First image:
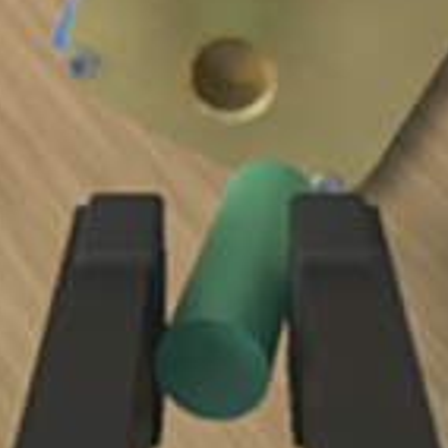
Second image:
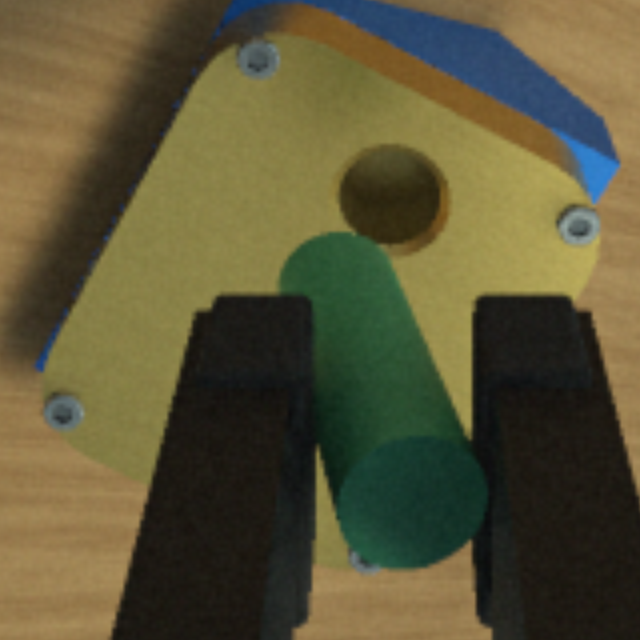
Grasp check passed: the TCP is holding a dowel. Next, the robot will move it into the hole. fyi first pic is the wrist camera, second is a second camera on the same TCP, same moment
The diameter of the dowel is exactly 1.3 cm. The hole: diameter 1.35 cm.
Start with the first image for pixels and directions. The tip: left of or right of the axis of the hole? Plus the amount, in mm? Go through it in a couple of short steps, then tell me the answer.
Tip at (270, 200), hole at (229, 78)
Gap along the axis ≈ 36.4 mm
Pushed straight in, it lands at (263, 106)
Its miss has a component of 32.3 px right
Scale that way ≈ 5.9 px/mm
Offset = 32.3 / 5.9 = 5.5 mm
Answer: 5.5 mm right
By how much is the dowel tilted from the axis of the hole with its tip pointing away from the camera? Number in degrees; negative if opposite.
0
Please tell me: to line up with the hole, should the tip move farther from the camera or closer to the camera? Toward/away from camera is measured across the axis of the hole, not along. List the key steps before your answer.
The first image: tip at (270, 200), hole at (229, 78)
The second image: tip at (336, 286), hole at (389, 201)
Let g be the gap along the axis, d the offset away from the first image's camera, and s the offset to the right in the first image
s ≈ 5.5 mm
In the first image it looks 17.5 mm out along the axis: 0.35 g + 0.94 d - 0.03 s = 17.5
In the second image it looks 9.2 mm out along the axis: 0.38 g - 0.92 d + 0.05 s = 9.2
Solving: g = 36.3 mm, d = 5.3 mm
Answer: Closer
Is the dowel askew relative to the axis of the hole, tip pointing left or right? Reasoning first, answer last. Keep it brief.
Tip at (270, 200)
30 mm back along its center line: (232, 309)
If it were straight, that would be at (278, 312)
The difference has a component of 45.7 px left
At about 8.36 px/mm, that's 45.7 / 8.36 = 5.5 mm
Its rear end leans asin(5.5 / 30) = 11° that way, so its tip points right
Answer: Right
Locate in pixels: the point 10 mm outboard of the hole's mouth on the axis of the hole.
(230, 99)
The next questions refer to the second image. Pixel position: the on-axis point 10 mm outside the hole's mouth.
(389, 232)
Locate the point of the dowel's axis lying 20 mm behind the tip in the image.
(367, 373)
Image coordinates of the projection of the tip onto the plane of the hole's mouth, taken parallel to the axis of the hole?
(345, 165)
